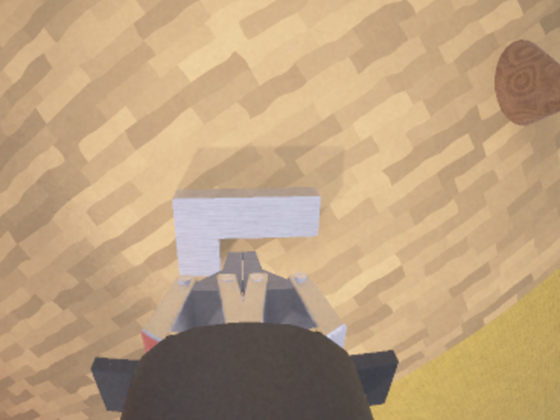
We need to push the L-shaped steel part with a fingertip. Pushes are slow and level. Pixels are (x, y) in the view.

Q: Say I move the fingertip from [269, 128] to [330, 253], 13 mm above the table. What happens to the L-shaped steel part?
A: It slides, and turns clockwise by about 35° (seen from above).
